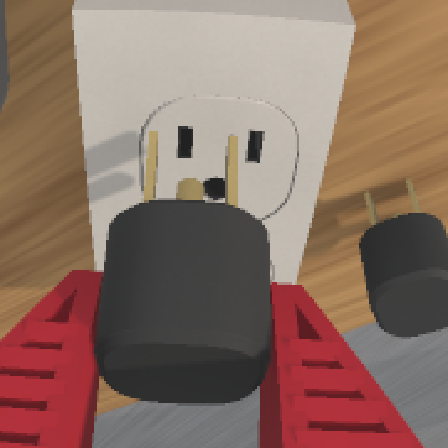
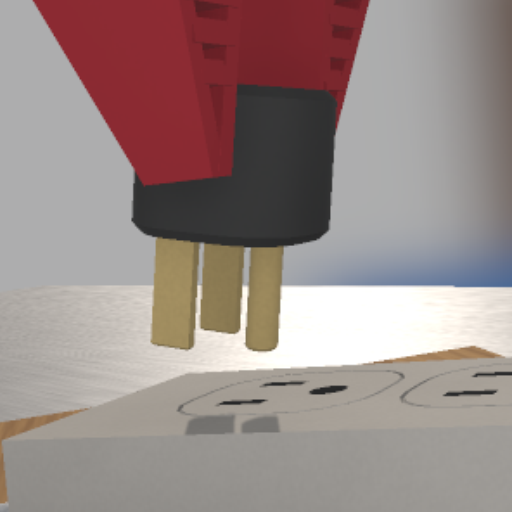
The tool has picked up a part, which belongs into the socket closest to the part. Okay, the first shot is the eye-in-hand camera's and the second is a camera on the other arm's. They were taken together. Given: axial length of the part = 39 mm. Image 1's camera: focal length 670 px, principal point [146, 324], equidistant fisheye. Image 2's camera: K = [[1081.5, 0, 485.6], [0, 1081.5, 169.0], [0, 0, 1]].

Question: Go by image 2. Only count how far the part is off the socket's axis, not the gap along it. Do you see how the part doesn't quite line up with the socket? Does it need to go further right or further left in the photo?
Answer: It needs to go further right.
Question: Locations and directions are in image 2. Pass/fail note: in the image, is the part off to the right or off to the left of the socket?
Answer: Off to the left
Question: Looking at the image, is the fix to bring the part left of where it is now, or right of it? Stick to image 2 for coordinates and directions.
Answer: The fix is to bring it right.
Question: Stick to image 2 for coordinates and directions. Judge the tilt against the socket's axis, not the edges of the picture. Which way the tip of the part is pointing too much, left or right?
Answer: It points too much to the left.
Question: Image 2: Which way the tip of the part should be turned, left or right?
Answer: It should be turned to the right.
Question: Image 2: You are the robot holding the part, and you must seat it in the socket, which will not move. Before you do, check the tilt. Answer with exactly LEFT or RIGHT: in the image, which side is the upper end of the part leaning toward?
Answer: RIGHT
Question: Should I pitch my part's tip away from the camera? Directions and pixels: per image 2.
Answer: No.
